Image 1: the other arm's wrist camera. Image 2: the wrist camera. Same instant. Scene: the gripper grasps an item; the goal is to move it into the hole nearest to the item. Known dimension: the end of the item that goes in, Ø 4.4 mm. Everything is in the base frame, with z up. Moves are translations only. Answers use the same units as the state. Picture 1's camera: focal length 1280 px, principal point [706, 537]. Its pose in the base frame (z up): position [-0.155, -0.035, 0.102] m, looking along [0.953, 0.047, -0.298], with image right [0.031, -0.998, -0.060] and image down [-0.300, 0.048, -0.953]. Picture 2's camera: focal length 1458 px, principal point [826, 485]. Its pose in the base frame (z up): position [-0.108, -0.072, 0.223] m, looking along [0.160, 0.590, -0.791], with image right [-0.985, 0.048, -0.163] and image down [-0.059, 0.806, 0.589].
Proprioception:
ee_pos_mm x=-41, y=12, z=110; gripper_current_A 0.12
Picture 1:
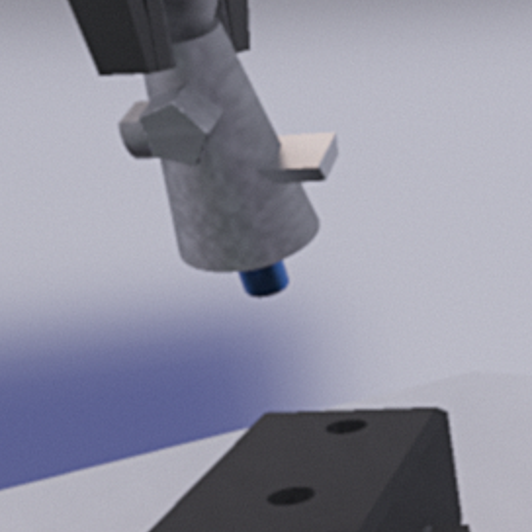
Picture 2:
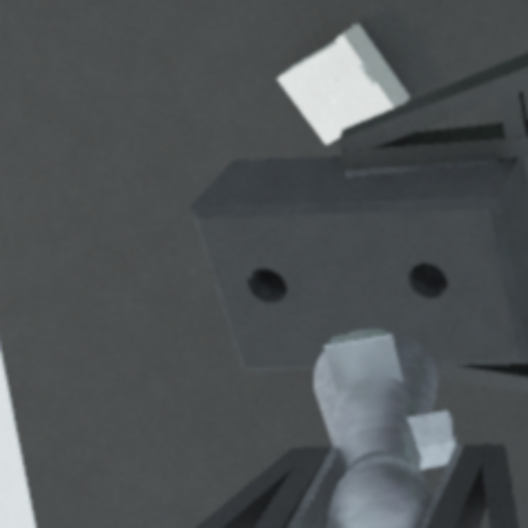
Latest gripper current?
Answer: 0.12 A

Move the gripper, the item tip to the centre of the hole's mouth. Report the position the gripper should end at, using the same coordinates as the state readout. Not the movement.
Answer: x=-38, y=14, z=88

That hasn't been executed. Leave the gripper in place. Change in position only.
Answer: x=0, y=0, z=0
